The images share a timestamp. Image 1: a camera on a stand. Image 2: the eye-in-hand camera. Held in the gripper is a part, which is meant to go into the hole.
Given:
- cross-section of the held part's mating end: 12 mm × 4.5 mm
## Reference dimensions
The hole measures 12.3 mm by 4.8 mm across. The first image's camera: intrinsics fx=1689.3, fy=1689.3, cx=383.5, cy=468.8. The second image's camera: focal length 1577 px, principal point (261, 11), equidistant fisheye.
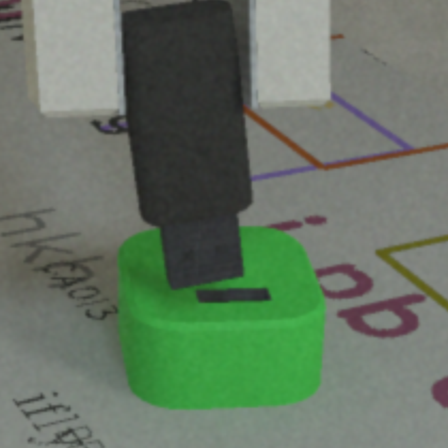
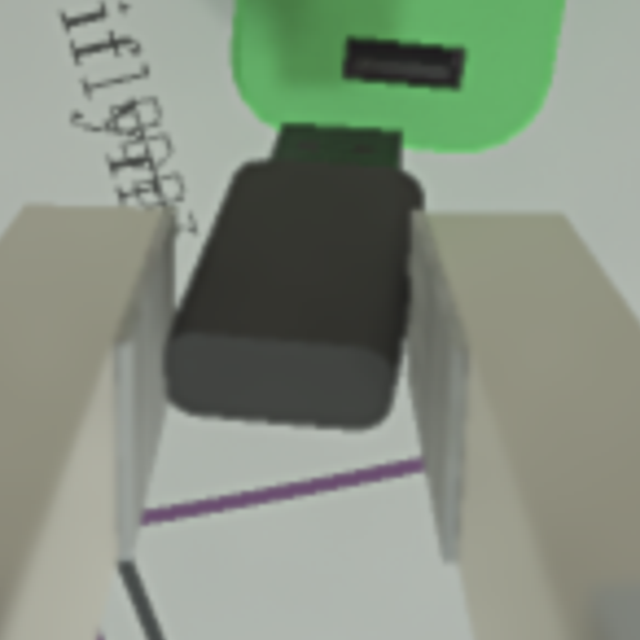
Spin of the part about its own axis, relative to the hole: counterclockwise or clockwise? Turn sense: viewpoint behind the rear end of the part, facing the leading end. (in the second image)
counterclockwise
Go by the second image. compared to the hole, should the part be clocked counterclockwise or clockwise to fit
clockwise
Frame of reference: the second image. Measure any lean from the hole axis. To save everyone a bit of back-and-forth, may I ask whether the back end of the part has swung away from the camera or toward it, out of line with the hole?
Toward
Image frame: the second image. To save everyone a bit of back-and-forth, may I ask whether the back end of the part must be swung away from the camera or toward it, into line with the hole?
Away
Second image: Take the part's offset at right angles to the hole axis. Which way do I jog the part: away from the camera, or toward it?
toward
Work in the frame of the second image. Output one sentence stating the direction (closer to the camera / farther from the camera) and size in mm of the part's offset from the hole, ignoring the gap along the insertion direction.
The part is 5.1 mm farther from the camera.
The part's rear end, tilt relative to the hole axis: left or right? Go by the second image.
left
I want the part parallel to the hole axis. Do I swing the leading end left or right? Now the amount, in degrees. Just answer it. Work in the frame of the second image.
7° left
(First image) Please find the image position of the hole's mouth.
(233, 295)
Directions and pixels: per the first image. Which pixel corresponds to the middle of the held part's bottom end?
(205, 278)
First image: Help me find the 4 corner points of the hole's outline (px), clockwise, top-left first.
(194, 289), (267, 287), (272, 301), (198, 303)
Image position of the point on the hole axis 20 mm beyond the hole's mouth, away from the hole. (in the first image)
(237, 184)
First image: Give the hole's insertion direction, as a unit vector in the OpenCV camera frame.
[-0.08, 0.83, 0.55]
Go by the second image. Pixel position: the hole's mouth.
(404, 63)
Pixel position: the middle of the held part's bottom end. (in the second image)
(341, 145)
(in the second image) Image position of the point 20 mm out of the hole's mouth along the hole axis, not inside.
(418, 146)
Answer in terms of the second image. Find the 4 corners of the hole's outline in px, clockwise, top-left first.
(345, 35), (468, 47), (461, 91), (340, 80)
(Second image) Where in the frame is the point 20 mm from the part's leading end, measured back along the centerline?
(316, 237)
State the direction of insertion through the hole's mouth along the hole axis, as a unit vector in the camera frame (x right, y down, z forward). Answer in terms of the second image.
[0.02, -0.34, 0.94]
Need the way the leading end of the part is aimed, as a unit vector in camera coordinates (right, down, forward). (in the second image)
[0.15, -0.32, 0.94]
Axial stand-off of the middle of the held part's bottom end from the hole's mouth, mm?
6.8 mm
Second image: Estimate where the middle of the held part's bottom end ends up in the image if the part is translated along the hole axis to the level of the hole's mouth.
(340, 118)
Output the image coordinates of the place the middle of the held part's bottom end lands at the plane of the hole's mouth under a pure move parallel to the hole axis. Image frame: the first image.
(204, 315)
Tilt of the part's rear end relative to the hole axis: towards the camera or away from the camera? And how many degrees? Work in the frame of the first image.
1° towards
